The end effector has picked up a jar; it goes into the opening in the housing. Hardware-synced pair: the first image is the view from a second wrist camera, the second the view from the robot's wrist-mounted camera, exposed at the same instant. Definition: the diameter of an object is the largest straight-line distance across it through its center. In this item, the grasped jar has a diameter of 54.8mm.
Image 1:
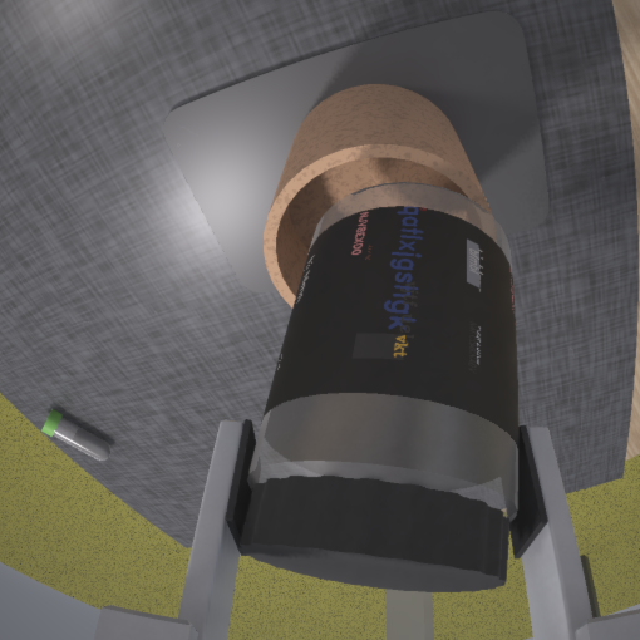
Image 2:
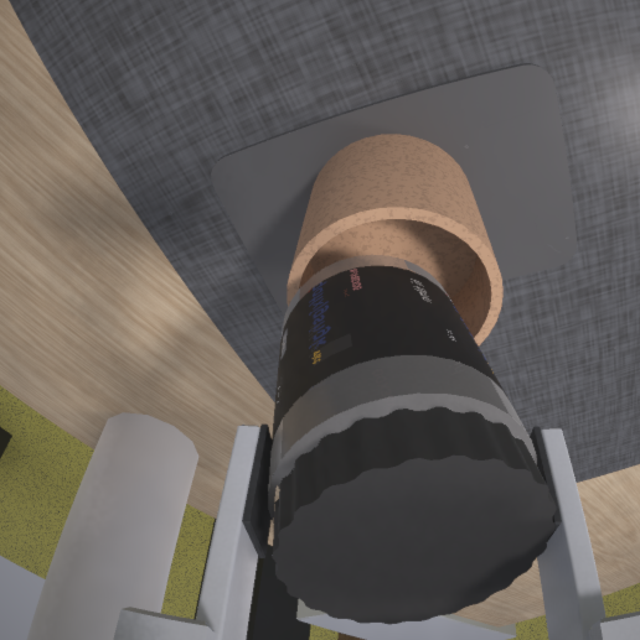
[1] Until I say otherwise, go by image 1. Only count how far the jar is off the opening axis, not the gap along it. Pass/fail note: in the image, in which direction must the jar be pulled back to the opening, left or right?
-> Left
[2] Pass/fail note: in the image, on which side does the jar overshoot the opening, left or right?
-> Right
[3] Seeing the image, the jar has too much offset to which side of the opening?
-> The right
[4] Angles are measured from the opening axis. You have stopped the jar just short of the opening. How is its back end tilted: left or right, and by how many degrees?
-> Left, 9°
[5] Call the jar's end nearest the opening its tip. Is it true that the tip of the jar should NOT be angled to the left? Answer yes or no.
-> no
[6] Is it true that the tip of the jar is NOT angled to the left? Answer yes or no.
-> yes
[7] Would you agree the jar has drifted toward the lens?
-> Yes
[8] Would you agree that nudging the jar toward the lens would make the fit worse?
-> Yes
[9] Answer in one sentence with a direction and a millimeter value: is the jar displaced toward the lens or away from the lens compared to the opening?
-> It is displaced 4.4 mm toward the lens.
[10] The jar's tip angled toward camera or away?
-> toward
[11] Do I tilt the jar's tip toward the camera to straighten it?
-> No.
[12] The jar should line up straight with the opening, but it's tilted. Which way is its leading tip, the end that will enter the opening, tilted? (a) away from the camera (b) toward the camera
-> b
